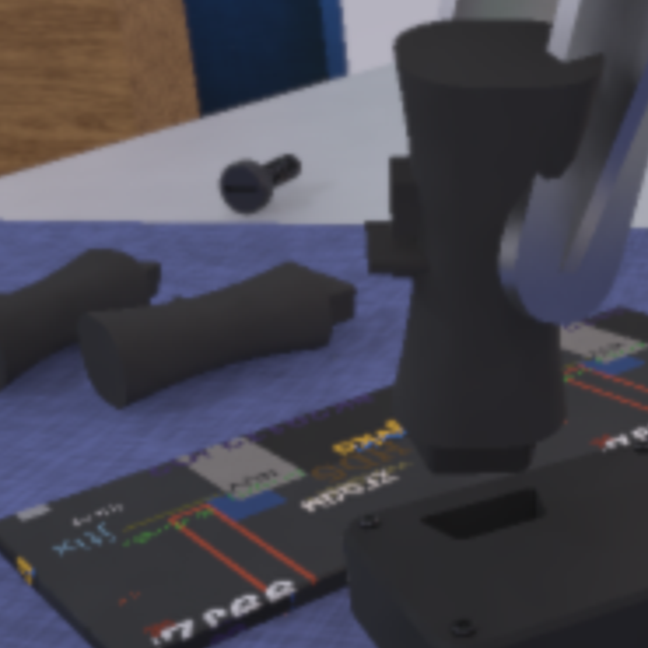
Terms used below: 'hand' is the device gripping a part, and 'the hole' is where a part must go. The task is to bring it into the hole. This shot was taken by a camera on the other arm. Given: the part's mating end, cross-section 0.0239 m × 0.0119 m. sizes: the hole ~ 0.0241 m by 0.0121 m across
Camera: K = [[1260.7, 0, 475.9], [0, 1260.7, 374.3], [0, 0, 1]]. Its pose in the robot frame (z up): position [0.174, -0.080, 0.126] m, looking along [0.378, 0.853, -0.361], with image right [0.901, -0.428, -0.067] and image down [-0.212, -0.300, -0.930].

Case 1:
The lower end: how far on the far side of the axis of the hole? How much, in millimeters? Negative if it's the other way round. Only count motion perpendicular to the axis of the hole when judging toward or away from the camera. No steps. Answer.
-1.7
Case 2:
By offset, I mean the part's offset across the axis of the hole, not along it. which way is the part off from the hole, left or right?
left
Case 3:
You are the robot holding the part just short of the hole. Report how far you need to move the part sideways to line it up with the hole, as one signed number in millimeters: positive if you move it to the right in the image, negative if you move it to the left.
+1.6 mm
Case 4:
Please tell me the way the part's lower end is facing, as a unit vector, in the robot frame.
[0.02, 0.28, -0.96]
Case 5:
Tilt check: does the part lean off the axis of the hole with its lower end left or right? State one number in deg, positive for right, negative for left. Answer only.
-5.7
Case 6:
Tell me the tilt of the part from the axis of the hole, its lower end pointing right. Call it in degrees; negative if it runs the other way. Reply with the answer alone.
-5.7
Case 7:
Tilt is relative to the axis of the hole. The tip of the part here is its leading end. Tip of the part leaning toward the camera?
No
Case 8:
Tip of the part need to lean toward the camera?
Yes
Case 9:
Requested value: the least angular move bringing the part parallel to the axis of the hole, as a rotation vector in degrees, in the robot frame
[-16, 1, 0]
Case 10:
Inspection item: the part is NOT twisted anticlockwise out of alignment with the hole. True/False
True
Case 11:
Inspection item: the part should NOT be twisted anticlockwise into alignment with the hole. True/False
False
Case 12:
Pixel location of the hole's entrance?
[489, 515]
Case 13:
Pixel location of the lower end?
[476, 452]
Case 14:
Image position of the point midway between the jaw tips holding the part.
[488, 300]
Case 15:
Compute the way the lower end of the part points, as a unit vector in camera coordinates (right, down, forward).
[-0.04, 0.80, 0.59]
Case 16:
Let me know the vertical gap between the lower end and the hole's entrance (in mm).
13.6 mm
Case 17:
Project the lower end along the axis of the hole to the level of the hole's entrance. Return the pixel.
[481, 520]
